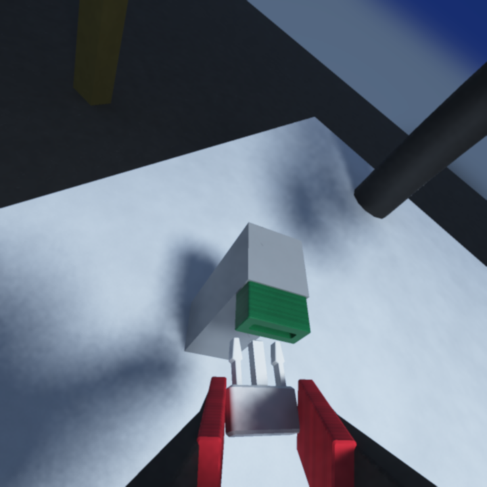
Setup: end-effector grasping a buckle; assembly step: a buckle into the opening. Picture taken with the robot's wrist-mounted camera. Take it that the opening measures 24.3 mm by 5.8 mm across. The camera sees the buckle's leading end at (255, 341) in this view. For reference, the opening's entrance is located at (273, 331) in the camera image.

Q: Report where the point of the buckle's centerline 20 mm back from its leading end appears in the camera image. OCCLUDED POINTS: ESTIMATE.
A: (260, 395)
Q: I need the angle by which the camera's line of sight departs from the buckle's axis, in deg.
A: 70°
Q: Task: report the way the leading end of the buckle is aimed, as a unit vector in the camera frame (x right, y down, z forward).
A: [-0.08, -0.78, 0.62]
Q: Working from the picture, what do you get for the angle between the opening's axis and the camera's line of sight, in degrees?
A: 65°
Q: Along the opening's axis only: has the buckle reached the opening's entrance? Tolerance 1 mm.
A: no
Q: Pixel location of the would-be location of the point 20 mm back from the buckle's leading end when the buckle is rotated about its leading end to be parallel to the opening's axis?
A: (255, 394)
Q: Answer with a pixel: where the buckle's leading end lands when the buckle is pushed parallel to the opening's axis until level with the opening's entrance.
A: (255, 311)
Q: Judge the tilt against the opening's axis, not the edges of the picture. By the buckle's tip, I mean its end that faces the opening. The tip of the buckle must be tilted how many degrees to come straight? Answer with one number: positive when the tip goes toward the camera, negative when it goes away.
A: -4°
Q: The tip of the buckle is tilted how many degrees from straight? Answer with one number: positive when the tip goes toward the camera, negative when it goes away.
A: +4°
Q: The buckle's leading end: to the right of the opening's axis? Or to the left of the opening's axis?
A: left
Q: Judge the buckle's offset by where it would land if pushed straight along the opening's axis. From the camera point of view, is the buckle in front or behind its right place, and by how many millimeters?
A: In front, 20 mm
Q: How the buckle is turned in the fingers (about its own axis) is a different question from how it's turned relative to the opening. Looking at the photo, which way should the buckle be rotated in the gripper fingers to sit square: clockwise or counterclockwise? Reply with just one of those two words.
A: counterclockwise
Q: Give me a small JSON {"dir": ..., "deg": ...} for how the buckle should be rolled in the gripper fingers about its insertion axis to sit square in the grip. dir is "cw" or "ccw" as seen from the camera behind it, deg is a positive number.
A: {"dir": "ccw", "deg": 22}
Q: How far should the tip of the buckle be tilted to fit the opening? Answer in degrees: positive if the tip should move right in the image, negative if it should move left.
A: +5°
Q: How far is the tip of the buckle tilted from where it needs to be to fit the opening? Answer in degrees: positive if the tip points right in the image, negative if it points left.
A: -5°
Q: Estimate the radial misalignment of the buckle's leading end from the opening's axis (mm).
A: 22 mm
